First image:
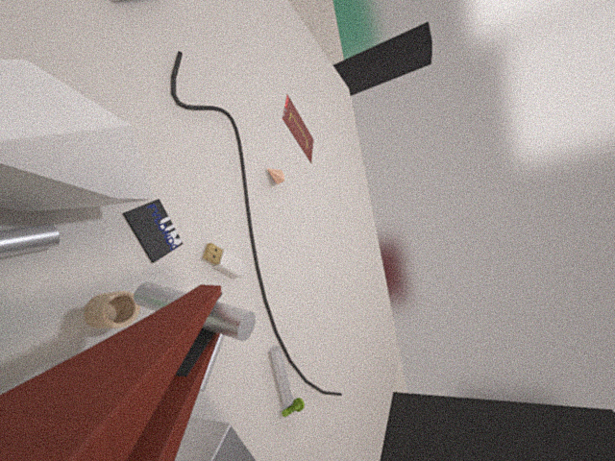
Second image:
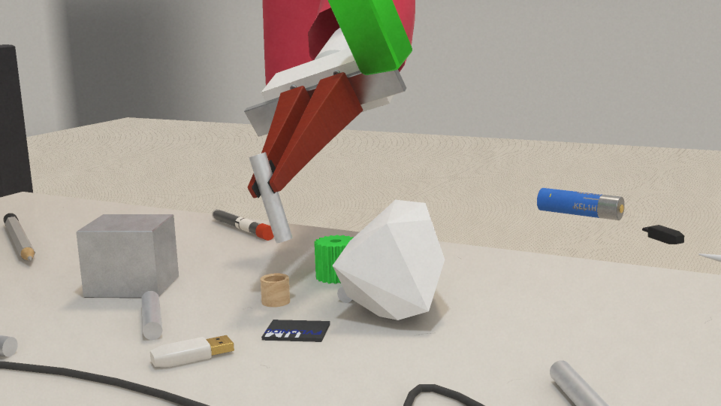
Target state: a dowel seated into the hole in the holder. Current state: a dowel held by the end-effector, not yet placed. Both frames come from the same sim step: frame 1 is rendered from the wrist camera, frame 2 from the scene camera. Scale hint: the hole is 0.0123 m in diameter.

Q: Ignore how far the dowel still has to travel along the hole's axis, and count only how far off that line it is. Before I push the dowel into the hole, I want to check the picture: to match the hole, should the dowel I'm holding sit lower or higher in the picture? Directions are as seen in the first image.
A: lower
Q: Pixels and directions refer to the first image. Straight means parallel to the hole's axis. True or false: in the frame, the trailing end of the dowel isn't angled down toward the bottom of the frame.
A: False
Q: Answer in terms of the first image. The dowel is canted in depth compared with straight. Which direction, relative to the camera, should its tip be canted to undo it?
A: Away from the camera
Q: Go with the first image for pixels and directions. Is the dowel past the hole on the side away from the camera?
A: No
